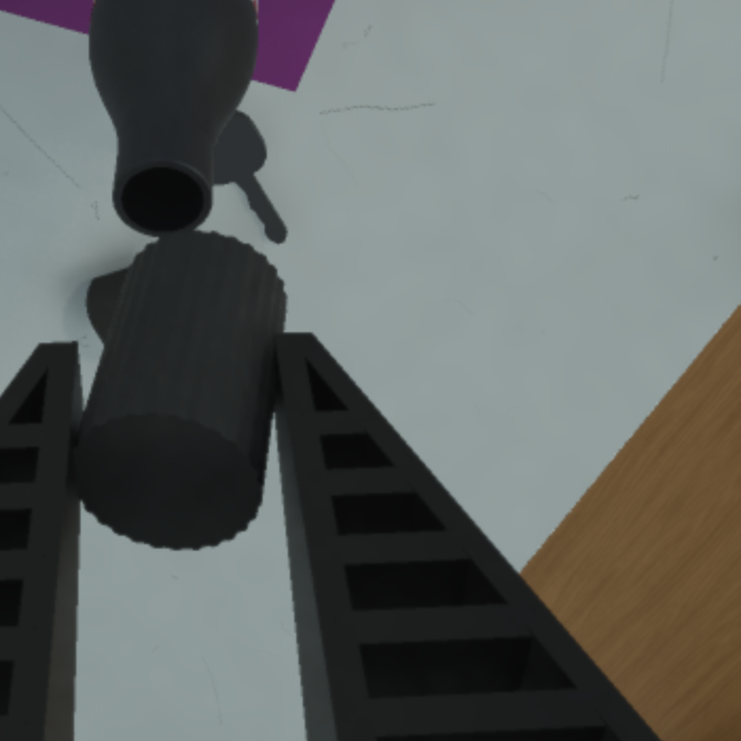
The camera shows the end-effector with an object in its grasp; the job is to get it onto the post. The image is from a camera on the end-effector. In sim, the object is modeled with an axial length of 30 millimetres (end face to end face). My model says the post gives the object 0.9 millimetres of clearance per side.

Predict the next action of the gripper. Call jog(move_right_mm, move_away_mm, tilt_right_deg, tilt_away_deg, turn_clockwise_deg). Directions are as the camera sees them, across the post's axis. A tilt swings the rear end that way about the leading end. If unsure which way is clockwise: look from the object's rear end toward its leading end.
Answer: jog(-6.0, -4.2, 7, 2, 0)
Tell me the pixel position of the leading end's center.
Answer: [205, 295]
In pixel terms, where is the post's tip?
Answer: [162, 200]
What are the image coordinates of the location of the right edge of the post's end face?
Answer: [212, 202]
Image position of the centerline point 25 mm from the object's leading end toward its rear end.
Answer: [171, 450]
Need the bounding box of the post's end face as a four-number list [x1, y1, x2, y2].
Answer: [112, 159, 212, 239]
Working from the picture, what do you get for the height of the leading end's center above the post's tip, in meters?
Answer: 0.0131 m
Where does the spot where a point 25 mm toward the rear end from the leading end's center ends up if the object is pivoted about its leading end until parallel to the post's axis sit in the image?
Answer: [202, 458]
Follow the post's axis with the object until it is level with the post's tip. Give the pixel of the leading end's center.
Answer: [206, 226]
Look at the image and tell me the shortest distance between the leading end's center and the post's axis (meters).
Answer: 0.0073 m
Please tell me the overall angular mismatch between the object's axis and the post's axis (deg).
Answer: 7.7°
